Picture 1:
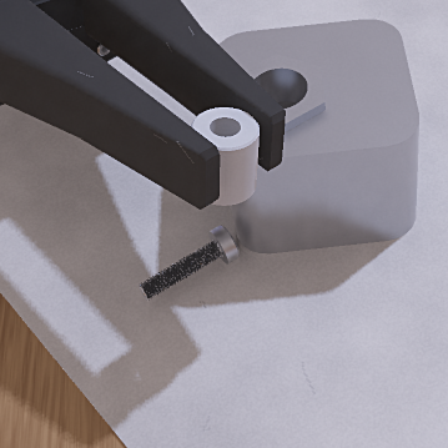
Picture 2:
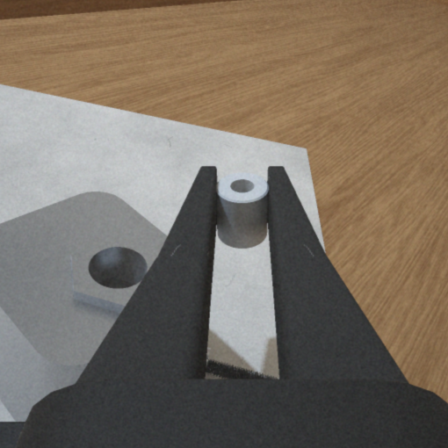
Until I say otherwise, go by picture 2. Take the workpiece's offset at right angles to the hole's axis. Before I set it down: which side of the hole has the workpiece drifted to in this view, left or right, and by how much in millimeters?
Right, 34.4 millimeters
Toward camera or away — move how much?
19.5 mm toward the camera.
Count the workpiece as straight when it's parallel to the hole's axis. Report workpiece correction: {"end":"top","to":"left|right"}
{"end":"top","to":"right"}
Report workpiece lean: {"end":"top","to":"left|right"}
{"end":"top","to":"left"}
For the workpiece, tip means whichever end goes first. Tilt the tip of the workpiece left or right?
Left
